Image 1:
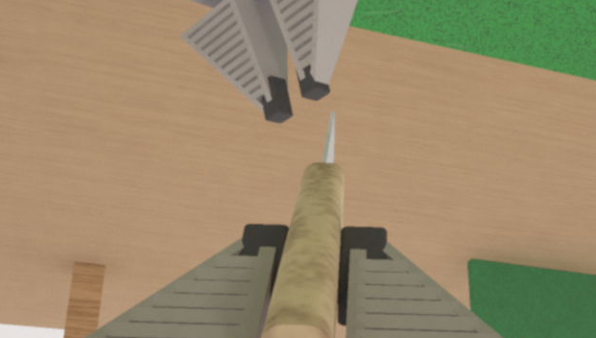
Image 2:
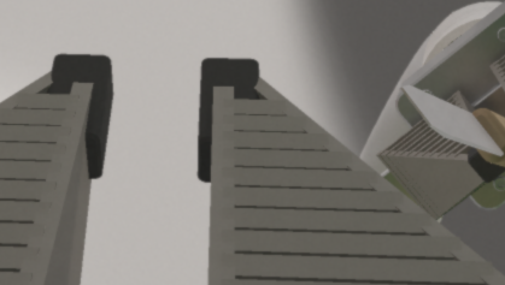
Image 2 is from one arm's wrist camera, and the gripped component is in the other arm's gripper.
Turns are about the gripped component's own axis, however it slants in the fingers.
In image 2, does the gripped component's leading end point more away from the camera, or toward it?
toward

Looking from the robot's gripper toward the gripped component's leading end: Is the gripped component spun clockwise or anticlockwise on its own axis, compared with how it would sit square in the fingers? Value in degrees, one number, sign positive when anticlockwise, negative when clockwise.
0
